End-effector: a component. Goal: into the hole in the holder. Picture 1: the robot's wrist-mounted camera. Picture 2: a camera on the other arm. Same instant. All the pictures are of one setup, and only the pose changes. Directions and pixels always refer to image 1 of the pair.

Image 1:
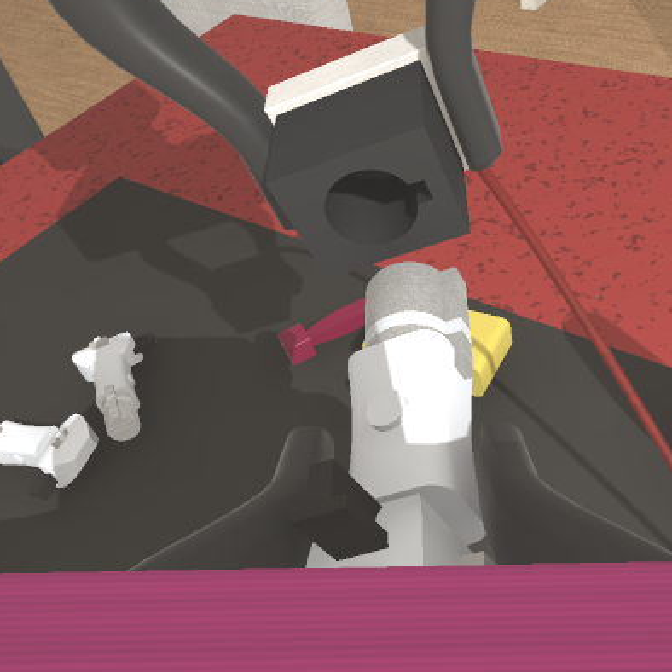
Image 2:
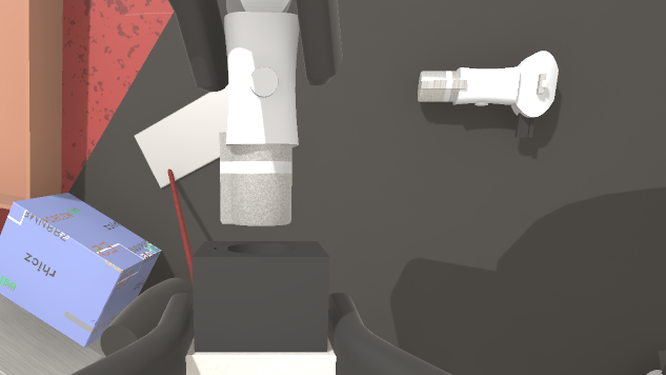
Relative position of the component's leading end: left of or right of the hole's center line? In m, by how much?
0.0061 m right
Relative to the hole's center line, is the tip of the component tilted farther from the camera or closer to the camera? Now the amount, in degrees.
0°
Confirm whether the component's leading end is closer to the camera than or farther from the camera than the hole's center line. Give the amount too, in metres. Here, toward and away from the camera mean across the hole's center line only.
0.0149 m farther
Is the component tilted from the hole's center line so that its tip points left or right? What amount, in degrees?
0°
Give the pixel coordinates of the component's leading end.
(408, 292)

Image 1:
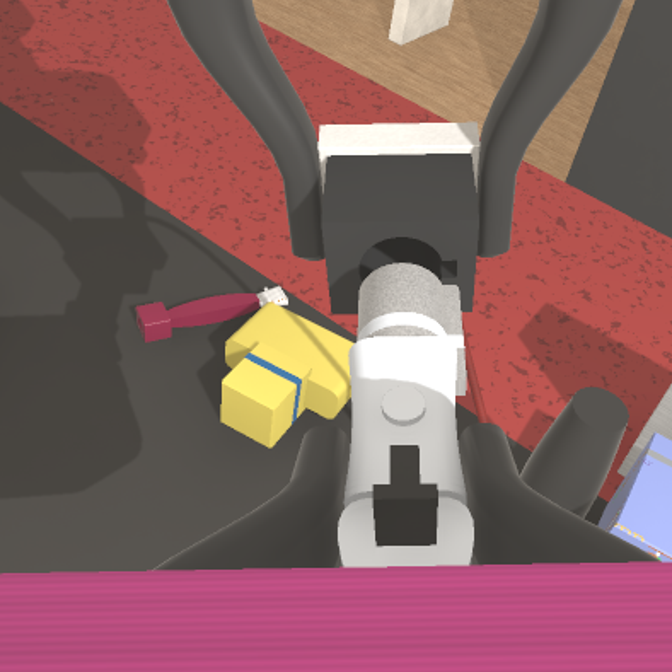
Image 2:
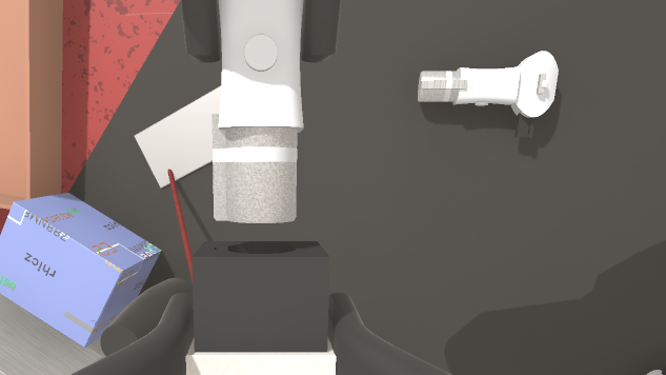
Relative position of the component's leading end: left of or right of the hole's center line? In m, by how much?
0.0000 m
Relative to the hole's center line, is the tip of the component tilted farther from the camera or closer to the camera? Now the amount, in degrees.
0°
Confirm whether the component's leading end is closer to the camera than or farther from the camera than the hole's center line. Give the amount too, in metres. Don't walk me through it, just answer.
0.0000 m
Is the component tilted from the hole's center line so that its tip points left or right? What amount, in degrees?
0°
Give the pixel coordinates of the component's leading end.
(401, 293)
